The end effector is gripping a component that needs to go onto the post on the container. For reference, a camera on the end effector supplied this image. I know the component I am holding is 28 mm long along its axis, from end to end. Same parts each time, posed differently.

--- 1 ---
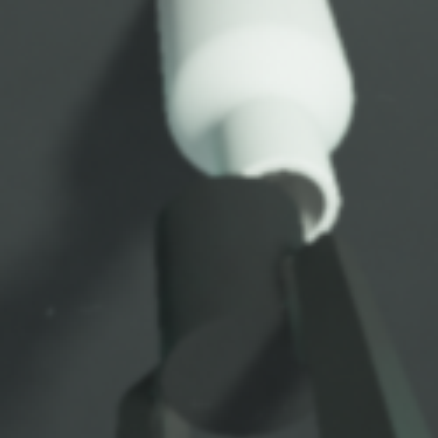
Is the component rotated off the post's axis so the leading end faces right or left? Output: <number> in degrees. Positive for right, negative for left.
0
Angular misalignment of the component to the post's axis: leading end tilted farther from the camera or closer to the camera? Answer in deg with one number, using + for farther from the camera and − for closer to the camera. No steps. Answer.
0
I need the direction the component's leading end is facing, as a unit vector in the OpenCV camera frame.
[-0.07, -0.63, 0.77]
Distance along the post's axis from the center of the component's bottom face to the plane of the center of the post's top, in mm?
1.6 mm

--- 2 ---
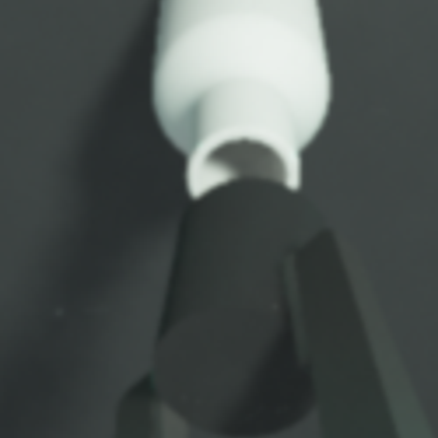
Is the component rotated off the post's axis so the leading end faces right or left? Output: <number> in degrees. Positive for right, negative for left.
5
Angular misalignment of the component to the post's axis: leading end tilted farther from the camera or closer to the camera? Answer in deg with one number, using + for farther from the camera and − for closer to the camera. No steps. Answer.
-1
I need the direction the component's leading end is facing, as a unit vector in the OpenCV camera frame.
[0.09, -0.60, 0.80]
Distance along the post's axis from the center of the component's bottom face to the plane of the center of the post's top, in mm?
13.9 mm

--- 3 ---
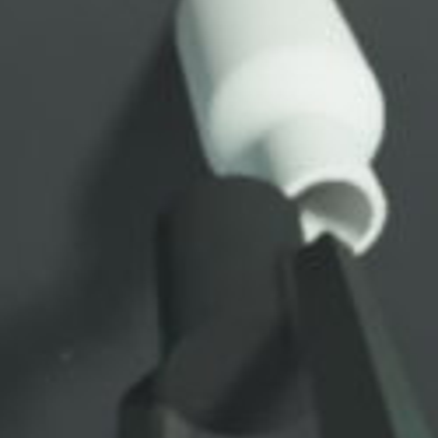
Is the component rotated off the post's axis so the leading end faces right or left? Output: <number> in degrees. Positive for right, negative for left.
4
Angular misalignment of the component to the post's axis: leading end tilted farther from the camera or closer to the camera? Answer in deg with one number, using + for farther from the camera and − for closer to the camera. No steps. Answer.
-3
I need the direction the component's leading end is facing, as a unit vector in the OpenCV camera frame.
[-0.07, -0.63, 0.77]
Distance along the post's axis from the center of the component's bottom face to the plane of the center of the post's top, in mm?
1.0 mm

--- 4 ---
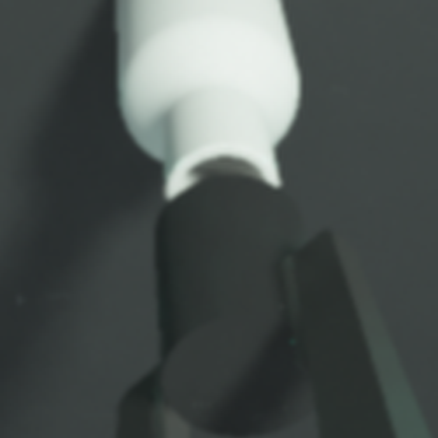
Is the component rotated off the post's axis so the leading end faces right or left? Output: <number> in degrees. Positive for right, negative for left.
0
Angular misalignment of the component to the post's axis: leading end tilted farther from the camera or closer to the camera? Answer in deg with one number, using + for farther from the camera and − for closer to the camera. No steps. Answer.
0
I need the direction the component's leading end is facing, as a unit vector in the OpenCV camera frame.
[-0.07, -0.63, 0.77]
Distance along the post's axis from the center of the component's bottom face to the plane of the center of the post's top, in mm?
9.9 mm

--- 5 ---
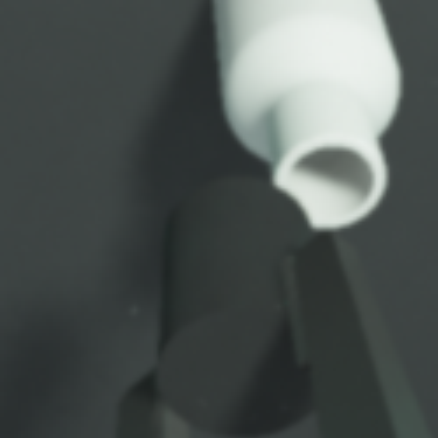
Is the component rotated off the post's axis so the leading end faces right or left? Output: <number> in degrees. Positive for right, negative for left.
2
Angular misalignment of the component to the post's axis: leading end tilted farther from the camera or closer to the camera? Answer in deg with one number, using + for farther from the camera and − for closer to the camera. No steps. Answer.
1
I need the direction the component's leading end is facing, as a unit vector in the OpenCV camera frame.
[0.00, -0.60, 0.80]
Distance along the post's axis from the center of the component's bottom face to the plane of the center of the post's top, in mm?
12.7 mm

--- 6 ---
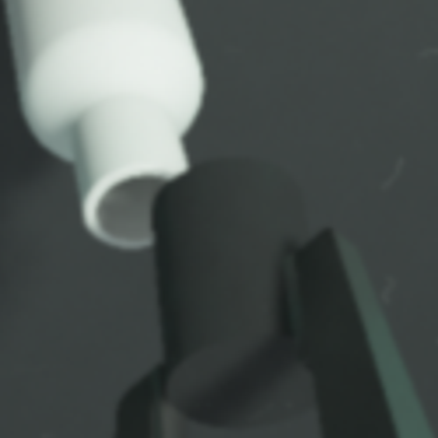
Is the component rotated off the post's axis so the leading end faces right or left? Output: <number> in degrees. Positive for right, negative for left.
7
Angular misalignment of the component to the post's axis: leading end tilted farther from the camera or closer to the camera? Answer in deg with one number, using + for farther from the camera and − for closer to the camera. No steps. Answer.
-4
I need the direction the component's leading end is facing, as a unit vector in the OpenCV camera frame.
[-0.10, -0.79, 0.61]
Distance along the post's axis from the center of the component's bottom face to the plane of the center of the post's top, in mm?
10.1 mm

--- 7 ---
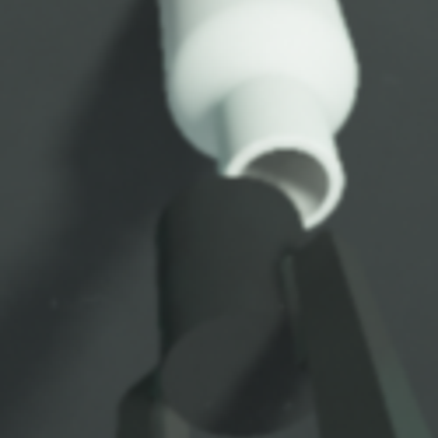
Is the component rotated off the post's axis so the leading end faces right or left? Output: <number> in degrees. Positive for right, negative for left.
0
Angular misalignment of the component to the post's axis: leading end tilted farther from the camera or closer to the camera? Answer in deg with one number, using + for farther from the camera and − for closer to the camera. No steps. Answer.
1
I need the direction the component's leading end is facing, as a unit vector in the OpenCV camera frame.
[-0.06, -0.62, 0.78]
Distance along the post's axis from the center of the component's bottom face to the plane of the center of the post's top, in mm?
0.3 mm

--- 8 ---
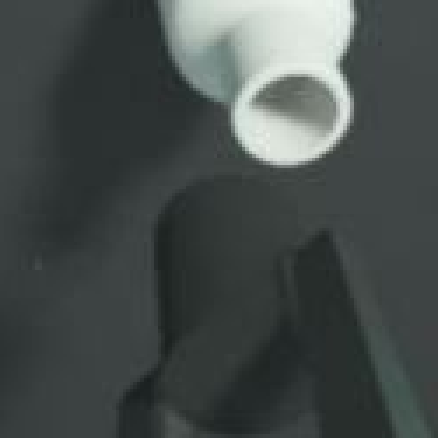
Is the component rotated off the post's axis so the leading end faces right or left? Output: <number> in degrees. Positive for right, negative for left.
4
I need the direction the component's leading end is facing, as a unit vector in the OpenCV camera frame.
[-0.07, -0.63, 0.77]
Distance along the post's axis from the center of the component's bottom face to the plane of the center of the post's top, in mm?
7.5 mm
